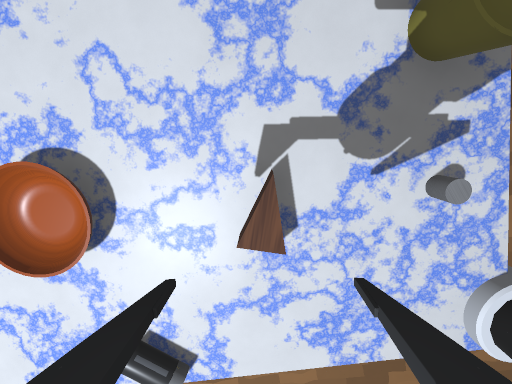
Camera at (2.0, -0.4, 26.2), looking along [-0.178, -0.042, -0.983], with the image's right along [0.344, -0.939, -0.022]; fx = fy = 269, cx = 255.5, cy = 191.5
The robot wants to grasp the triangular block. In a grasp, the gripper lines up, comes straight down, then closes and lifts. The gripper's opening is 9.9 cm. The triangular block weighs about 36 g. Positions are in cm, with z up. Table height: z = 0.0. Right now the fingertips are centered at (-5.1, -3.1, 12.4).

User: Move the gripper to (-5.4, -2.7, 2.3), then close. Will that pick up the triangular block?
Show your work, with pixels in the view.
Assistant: Open fingertips: (204, 228) and (311, 226)
Their height above the table: 2.3 cm
Way in: clear.
The fingers overlap it by 1.7 cm from their tips.
Width at the pads: 3.5 cm
Once gripped, the pads press on it about 20° from head-on.
Weight: about 36 g
Center of mass: (264, 219), 0.7 cm horizontally from the middle of where it's gripped
The pads can hold that.
Answer: Yes

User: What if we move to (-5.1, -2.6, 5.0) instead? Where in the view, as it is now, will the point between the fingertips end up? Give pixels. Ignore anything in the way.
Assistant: (256, 234)

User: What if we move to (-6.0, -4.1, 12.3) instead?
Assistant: (274, 299)
